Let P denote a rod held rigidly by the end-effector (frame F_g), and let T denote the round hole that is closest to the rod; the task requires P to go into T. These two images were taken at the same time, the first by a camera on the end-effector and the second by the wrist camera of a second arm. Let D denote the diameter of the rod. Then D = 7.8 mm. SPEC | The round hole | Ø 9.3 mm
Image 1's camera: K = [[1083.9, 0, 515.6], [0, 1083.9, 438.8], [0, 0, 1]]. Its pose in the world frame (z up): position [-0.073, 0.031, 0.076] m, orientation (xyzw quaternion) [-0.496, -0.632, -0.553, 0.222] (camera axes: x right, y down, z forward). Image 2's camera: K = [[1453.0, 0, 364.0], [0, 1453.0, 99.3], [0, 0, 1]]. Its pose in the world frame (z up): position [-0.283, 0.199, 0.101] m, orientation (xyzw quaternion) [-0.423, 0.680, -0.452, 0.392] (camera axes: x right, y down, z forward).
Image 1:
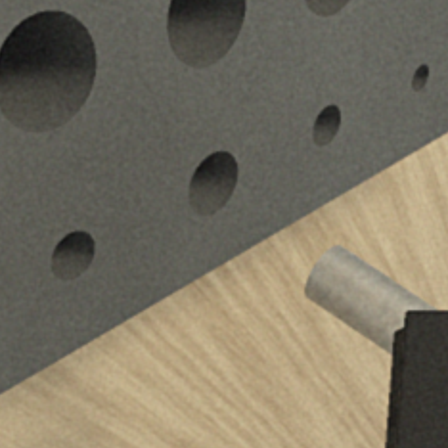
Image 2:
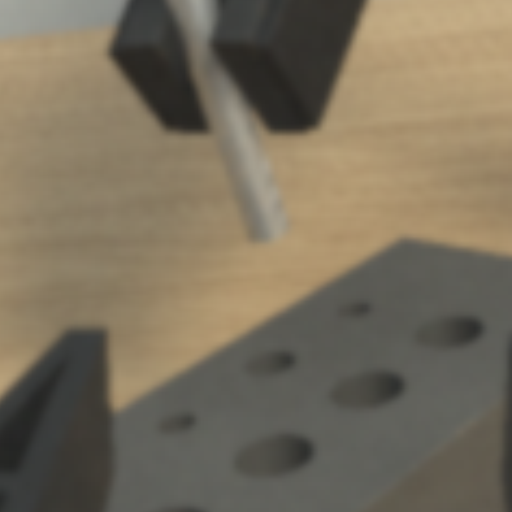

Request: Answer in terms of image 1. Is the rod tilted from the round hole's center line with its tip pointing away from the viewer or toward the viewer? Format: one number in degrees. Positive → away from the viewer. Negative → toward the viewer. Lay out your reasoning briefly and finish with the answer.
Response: If it were straight, the rod would be seen about 60° from end-on
It's seen about 68° from end-on
Its back end leans 68 - 60 = 8° away from the viewer, so its tip points toward the viewer
Answer: -8
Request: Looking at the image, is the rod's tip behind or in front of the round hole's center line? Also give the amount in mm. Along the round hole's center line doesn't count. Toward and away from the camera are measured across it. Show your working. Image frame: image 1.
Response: Image 1: tip at [324, 272], round hole at [213, 183]
Image 2: tip at [269, 234], round hole at [270, 363]
Let g be the gap along the axis, d the offset away from image 1's camera, and s the offset downward in image 1
s ≈ 3.0 mm
In image 1 it looks 16.3 mm out along the axis: 0.8 g + 0.6 d - 0.01 s = 16.3
In image 2 it looks 4.0 mm across the axis (right is positive): -1.0 d + 0.02 s = 4.0
Solving: g = 23.4 mm, d = -3.9 mm
Answer: in front, 3.9 mm
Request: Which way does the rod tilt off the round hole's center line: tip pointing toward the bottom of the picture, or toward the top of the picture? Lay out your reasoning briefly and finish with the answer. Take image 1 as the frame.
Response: Tip at [324, 272]
10 mm back along its center line: [389, 315]
If it were straight, that would be at [388, 307]
The difference has a component of 6.5 px toward the bottom of the picture
At about 8.2 px/mm, that's 6.5 / 8.2 = 0.8 mm
Its back end leans asin(0.8 / 10) = 5° that way, so its tip points toward the top of the picture
Answer: up
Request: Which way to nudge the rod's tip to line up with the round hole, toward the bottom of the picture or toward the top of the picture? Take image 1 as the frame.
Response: up
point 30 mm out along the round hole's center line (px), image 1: [392, 281]
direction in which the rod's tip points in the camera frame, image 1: [-0.82, -0.55, 0.15]
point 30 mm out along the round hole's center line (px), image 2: [241, 209]
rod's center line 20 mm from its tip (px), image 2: [234, 131]
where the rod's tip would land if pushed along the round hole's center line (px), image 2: [291, 351]
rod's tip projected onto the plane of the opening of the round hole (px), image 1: [186, 194]
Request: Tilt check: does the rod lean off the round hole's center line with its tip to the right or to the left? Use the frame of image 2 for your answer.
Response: right
